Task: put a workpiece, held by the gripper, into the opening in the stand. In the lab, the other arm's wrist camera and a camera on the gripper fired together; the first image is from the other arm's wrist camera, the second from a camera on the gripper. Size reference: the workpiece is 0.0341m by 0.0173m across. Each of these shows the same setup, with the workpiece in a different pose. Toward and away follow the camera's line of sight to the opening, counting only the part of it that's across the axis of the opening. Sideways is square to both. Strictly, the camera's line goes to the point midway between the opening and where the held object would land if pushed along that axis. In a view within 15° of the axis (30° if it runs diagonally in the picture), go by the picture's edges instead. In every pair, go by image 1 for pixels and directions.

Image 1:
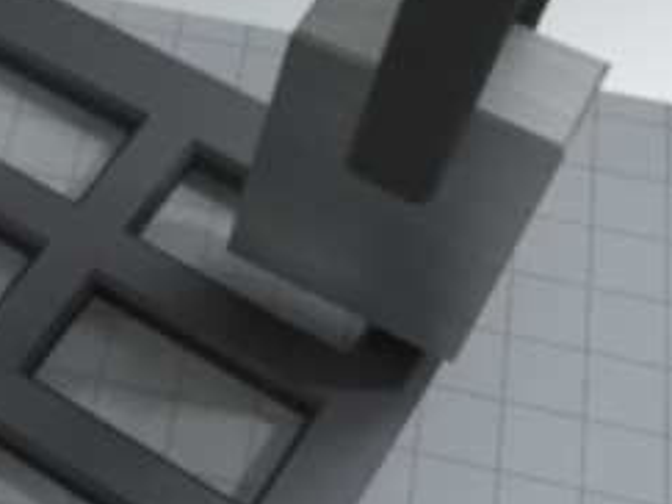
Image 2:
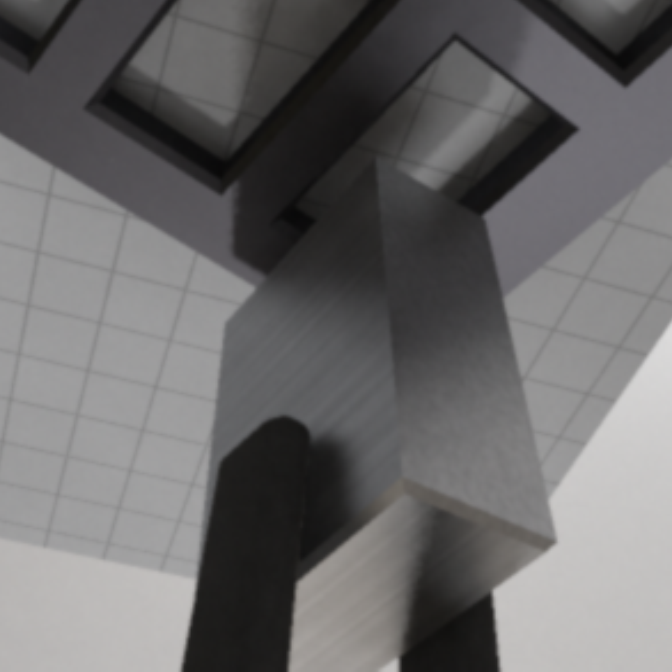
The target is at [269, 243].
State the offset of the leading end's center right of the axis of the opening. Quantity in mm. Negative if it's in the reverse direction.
13.0
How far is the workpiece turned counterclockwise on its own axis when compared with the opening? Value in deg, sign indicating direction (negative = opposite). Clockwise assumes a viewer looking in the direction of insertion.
3
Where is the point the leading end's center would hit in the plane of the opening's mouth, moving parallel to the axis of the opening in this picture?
[350, 290]

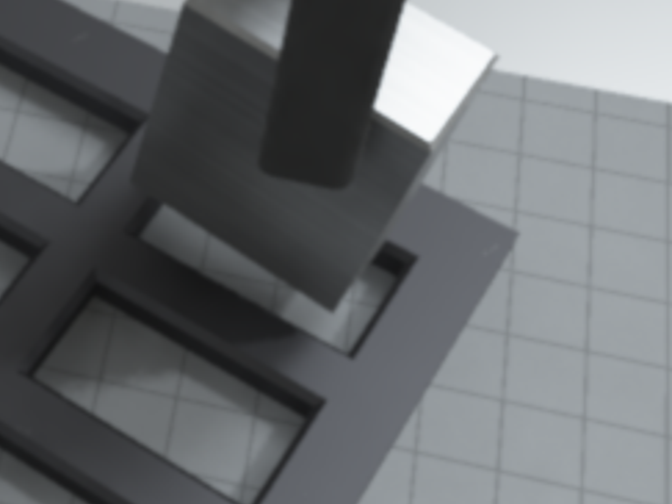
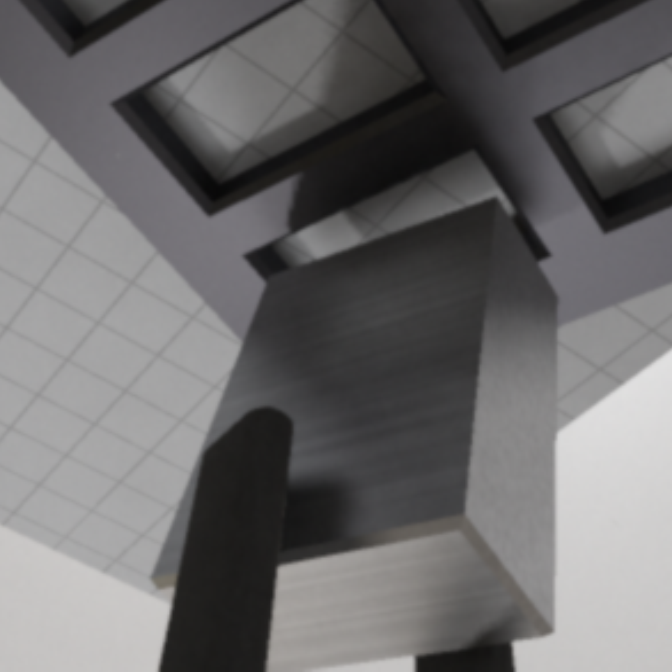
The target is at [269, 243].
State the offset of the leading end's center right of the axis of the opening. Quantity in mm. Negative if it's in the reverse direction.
-2.9
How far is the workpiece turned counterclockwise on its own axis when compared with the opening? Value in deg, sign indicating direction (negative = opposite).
-2
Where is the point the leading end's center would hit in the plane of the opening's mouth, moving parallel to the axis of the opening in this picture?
[251, 234]
